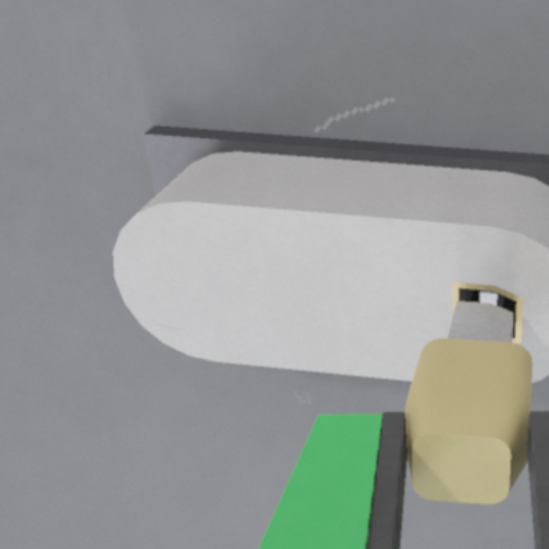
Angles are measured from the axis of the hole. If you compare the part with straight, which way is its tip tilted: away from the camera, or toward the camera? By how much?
Away from the camera, 6 degrees
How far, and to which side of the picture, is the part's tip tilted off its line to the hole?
2° to the left
